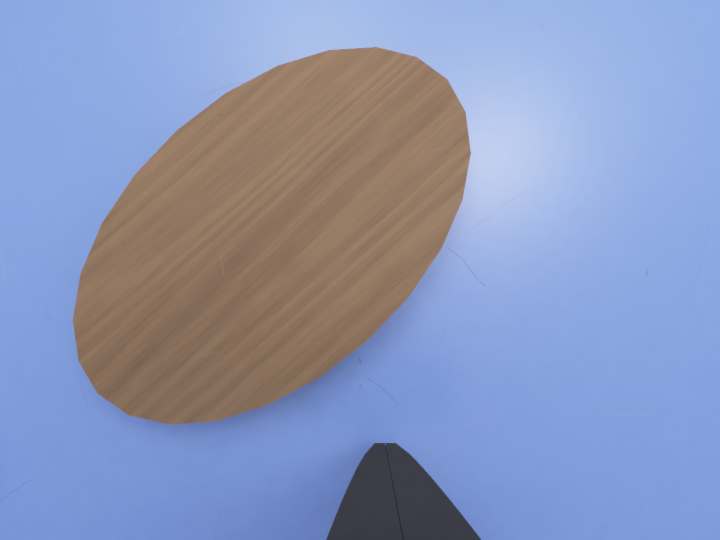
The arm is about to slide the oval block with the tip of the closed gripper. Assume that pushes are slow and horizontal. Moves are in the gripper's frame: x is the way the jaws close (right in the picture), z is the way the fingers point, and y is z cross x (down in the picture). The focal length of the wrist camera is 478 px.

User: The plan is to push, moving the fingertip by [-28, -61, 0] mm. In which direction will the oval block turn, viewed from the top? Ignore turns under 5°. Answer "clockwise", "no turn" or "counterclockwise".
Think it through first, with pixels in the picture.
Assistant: The push goes from [385, 465] to [298, 278].
In the picture, it goes mostly up.
The center of mass is at [276, 237].
The push's line passes through the center of mass.
Pushing up, through the center of mass, slides it with almost no turn.
Answer: no turn
